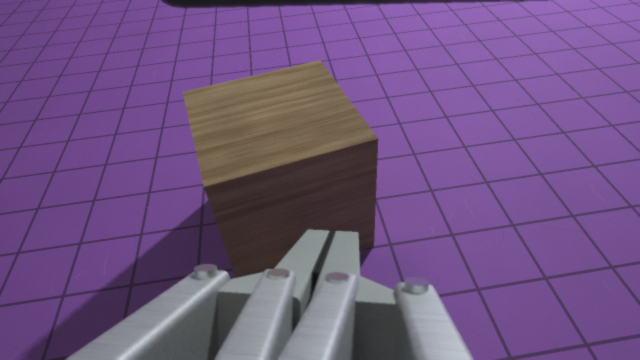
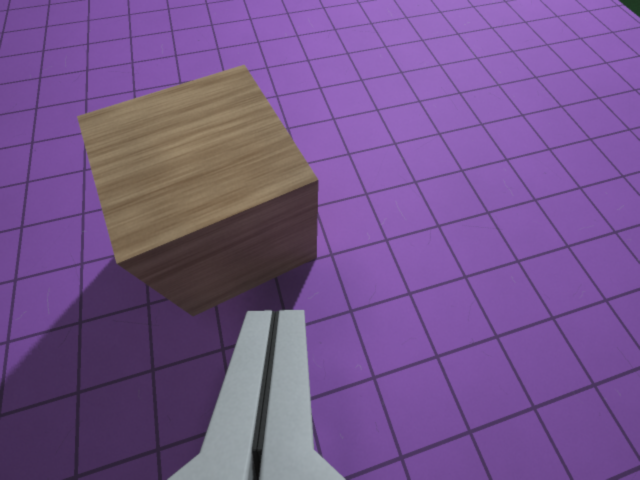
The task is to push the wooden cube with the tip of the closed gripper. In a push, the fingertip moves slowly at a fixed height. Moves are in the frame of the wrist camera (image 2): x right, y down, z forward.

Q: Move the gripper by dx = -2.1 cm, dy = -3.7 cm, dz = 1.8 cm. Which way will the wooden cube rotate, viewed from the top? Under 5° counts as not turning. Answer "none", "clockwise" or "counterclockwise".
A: none

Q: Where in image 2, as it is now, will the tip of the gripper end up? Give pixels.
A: (222, 213)

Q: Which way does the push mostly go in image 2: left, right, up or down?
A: up

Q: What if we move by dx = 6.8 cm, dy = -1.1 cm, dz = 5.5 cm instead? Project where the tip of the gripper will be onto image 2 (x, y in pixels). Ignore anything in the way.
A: (440, 276)

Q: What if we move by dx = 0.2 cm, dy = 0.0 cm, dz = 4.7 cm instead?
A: (296, 304)

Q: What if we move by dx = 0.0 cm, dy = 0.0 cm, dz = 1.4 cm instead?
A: (282, 324)
